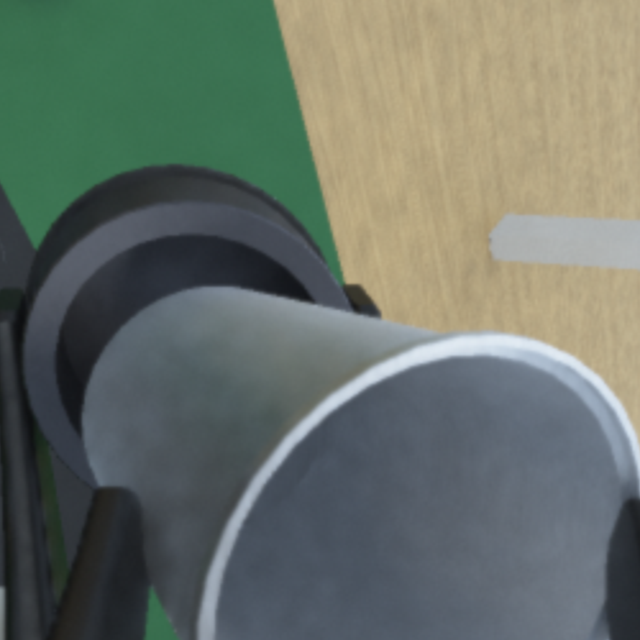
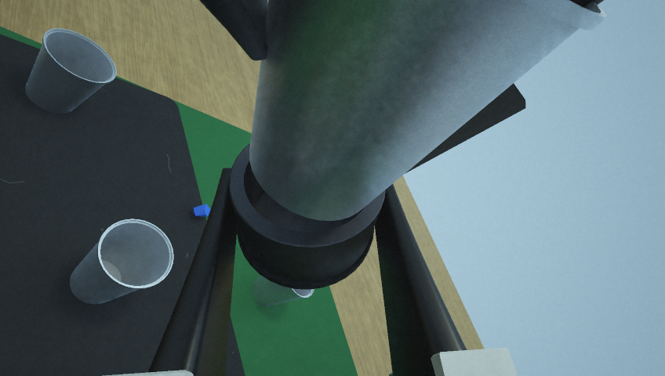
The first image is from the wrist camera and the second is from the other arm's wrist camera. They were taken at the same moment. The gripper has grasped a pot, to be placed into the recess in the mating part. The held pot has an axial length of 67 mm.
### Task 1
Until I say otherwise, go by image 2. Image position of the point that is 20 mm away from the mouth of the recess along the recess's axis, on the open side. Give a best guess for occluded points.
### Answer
[311, 134]
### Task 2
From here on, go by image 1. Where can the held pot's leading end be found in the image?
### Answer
[214, 417]
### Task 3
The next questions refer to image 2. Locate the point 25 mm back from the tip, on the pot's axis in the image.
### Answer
[348, 104]
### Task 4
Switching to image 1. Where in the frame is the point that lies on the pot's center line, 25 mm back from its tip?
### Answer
[284, 470]
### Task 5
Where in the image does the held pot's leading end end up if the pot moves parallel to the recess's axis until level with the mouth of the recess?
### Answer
[209, 396]
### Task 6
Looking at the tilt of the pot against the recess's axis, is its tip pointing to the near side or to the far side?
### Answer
Near side
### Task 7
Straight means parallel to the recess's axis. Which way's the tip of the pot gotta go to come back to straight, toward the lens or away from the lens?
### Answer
Away
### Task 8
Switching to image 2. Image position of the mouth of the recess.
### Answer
[309, 176]
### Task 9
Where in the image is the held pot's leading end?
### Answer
[314, 164]
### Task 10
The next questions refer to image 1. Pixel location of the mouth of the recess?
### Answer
[200, 373]
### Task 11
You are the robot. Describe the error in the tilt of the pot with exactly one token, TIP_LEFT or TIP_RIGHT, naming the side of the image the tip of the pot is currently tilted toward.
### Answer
TIP_LEFT
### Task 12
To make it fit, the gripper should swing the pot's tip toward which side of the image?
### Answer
Right
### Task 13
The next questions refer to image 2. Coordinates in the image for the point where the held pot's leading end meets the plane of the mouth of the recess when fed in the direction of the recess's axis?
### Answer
[313, 185]
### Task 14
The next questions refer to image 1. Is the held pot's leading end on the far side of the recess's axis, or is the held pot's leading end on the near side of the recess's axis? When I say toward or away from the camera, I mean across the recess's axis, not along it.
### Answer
Far side
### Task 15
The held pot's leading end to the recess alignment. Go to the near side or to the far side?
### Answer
Near side
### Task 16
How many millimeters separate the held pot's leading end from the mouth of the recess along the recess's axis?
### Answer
10.5 mm
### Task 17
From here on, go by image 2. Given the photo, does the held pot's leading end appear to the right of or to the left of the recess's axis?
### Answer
Right
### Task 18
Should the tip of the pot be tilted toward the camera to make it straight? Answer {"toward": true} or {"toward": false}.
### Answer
{"toward": false}
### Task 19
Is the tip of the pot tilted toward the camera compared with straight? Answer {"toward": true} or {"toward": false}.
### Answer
{"toward": true}
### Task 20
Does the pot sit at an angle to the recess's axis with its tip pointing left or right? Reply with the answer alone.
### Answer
Left
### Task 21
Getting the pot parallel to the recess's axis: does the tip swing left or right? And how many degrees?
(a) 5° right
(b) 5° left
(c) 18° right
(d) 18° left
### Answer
c
